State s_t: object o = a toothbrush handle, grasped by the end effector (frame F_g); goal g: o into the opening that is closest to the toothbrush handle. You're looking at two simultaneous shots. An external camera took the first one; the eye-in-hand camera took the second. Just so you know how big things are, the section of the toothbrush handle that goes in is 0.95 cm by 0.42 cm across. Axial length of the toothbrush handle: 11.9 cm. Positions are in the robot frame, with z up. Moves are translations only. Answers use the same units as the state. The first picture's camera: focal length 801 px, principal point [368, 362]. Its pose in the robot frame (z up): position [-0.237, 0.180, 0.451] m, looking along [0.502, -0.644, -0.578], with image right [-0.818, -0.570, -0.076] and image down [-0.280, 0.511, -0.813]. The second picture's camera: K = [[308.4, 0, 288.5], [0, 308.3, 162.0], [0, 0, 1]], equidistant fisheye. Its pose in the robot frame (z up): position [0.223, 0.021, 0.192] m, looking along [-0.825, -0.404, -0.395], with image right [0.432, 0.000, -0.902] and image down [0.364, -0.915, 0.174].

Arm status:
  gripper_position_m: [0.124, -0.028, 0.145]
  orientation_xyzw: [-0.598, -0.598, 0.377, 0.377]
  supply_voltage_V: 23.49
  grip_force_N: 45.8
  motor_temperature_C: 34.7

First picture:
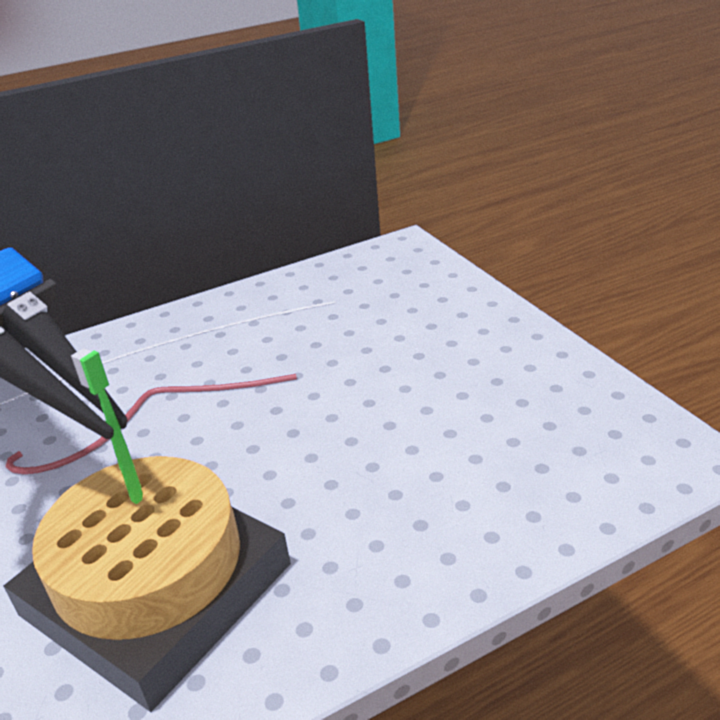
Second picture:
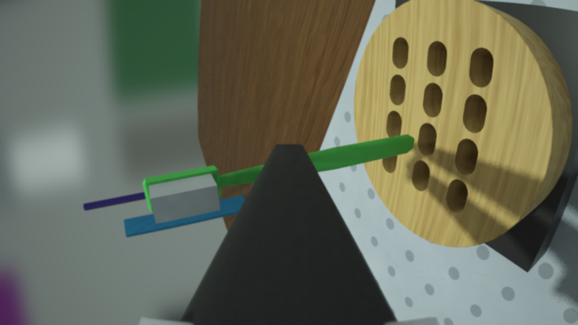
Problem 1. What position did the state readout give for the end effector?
[0.124, -0.028, 0.145]

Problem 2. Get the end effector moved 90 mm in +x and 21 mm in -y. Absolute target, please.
[0.214, -0.049, 0.145]
